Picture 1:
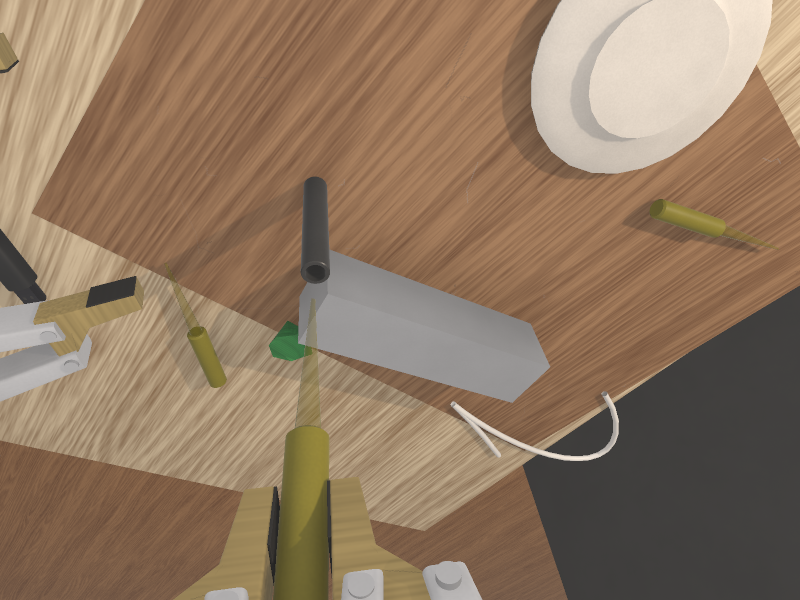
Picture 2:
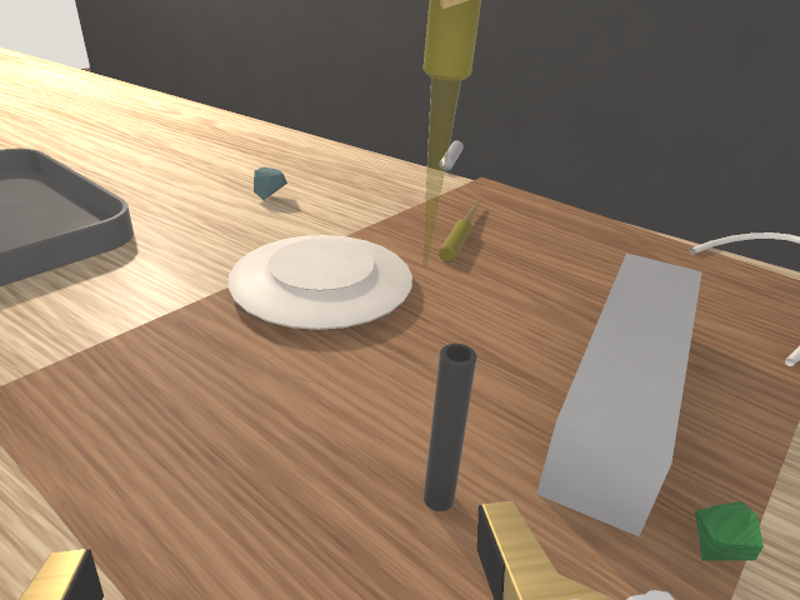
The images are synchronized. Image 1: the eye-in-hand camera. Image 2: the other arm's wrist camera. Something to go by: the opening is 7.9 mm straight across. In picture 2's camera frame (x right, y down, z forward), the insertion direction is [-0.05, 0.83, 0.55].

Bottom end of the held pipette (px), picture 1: [313, 299]
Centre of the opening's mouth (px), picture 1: [315, 273]
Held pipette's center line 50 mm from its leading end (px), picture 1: [307, 438]
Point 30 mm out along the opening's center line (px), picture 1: [315, 329]
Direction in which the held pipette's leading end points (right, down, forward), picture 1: [-0.09, -0.68, 0.73]
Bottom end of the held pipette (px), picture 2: [424, 266]
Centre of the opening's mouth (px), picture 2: [458, 353]
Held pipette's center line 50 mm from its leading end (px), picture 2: [447, 70]
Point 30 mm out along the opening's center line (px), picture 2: [470, 264]
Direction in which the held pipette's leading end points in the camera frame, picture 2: [-0.08, 0.82, 0.57]
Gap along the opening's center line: 29 mm
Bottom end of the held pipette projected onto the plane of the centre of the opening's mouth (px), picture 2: [417, 351]
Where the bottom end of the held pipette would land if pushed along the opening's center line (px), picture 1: [313, 247]

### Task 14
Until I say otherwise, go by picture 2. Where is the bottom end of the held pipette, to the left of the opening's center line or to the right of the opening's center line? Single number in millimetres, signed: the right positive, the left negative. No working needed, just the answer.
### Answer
-12

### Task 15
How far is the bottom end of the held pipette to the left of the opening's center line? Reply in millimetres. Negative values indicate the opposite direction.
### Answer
12

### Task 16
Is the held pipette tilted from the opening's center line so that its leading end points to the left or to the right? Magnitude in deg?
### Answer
Left, 1.4°

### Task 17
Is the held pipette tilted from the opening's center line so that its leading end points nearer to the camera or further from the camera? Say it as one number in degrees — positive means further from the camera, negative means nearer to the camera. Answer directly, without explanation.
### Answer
1.3
